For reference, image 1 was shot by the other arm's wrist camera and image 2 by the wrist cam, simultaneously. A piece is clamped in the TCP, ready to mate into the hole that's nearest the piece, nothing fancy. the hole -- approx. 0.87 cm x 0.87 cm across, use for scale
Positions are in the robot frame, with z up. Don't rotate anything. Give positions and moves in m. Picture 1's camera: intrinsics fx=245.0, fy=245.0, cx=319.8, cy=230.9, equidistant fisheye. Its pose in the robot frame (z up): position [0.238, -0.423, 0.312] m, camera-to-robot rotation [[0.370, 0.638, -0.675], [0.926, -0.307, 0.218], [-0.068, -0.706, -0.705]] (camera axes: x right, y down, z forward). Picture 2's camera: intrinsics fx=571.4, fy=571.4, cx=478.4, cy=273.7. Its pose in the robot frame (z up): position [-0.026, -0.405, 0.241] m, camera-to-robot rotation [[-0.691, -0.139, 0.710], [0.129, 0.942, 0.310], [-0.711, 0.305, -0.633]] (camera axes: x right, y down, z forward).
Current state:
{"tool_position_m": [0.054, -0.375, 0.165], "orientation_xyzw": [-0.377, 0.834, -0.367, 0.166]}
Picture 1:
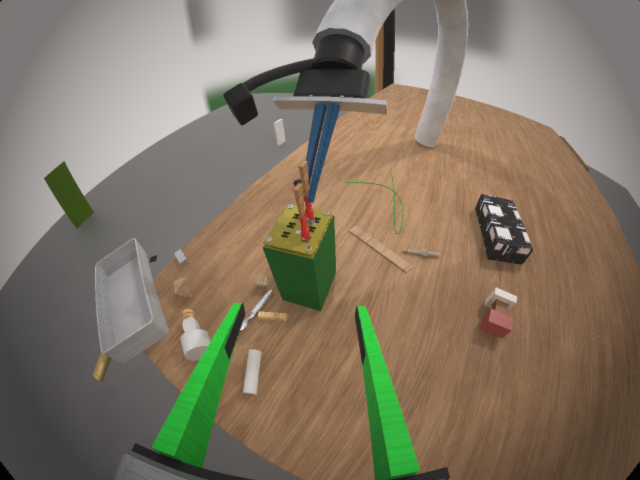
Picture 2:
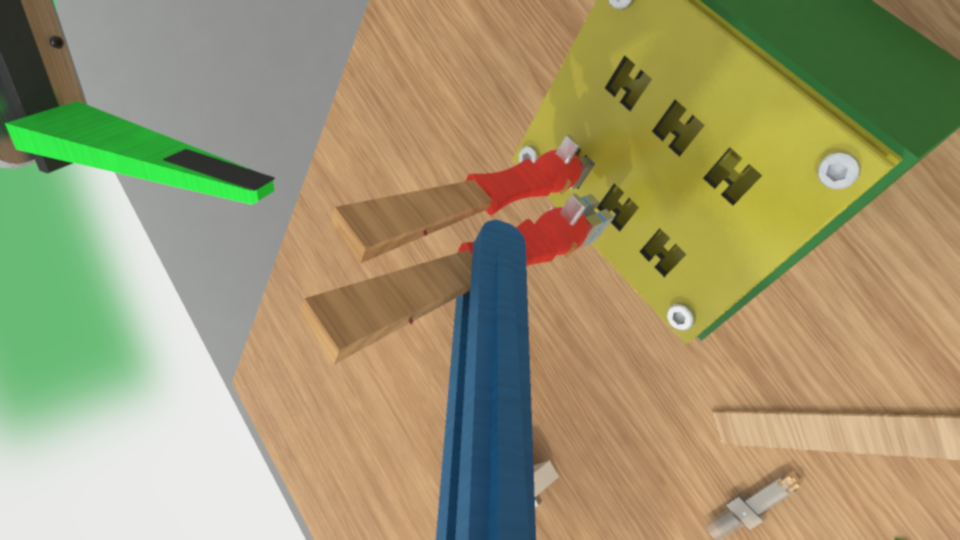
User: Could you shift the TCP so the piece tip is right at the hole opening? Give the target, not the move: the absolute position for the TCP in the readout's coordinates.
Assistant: [0.054, -0.375, 0.156]
